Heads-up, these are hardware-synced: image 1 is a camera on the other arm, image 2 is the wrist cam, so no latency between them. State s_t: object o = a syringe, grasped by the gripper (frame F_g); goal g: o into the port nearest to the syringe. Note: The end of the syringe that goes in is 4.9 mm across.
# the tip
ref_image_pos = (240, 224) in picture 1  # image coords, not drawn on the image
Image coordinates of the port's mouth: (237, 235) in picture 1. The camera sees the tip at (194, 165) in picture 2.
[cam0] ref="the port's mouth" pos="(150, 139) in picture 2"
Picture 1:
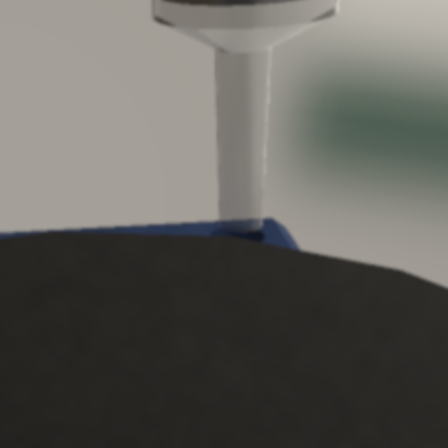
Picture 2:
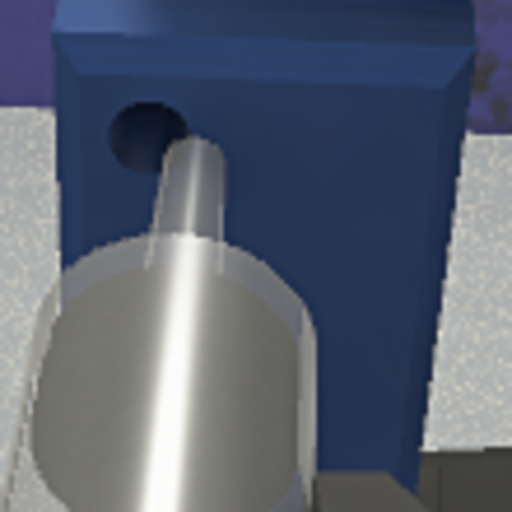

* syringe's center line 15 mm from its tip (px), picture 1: (242, 67)
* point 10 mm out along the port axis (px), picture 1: (238, 137)
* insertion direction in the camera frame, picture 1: [0.08, 0.94, 0.33]
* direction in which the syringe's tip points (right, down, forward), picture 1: [0.08, 0.94, 0.33]
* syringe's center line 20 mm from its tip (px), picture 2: (173, 358)
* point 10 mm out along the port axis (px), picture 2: (137, 226)
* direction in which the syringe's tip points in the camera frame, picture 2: [0.08, -0.71, 0.70]
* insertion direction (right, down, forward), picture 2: [0.08, -0.71, 0.70]
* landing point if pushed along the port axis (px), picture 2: (197, 145)
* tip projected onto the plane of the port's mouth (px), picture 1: (240, 247)
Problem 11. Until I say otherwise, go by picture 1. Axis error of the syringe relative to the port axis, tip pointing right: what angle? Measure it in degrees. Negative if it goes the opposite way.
0.0
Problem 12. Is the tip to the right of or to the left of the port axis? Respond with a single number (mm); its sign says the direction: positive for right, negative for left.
0
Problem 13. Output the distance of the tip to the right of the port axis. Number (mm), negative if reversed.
0
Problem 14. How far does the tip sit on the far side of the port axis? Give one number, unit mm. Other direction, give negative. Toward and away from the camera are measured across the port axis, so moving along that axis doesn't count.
-3
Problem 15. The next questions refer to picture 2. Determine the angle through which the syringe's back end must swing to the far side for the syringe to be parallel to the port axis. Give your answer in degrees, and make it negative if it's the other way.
0.0
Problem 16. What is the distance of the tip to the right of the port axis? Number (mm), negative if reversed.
+3
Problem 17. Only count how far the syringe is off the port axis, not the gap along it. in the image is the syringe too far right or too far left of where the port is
too far right
